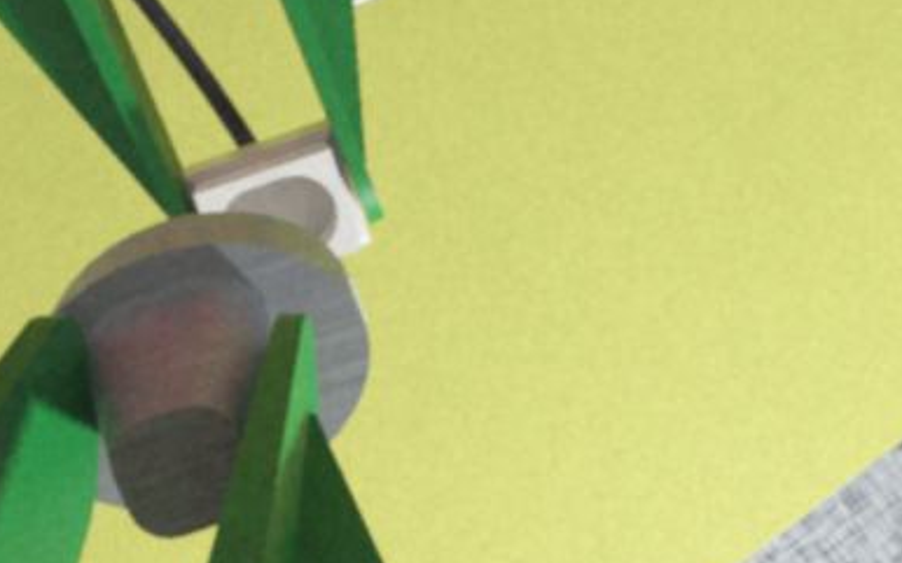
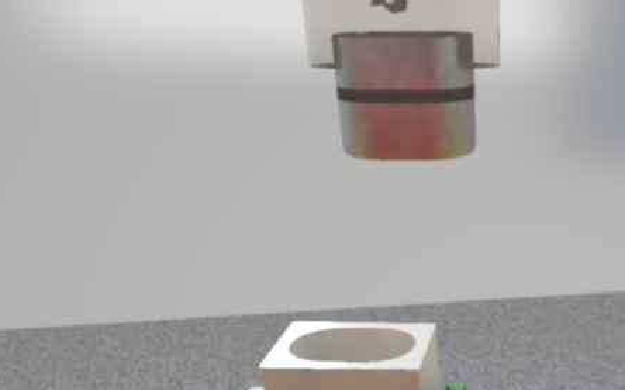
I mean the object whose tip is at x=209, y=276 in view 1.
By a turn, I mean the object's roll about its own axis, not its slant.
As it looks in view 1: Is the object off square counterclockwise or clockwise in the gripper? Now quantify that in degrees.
Counterclockwise, 17.2 degrees
